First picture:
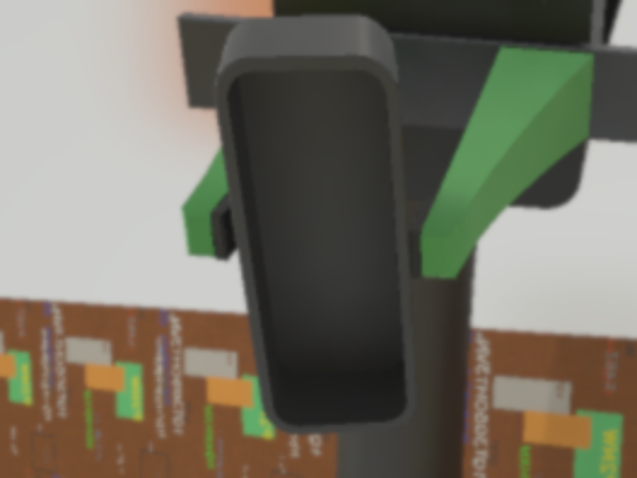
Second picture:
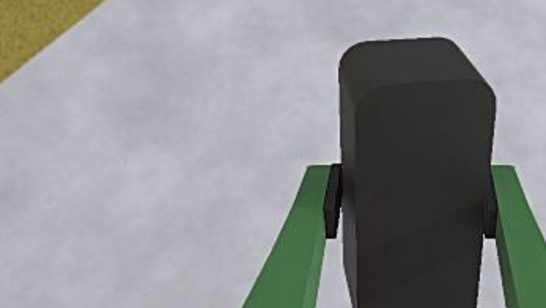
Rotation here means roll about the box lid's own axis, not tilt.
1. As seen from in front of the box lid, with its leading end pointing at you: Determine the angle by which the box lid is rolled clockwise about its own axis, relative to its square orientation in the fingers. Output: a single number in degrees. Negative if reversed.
-2

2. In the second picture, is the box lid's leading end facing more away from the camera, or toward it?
Away
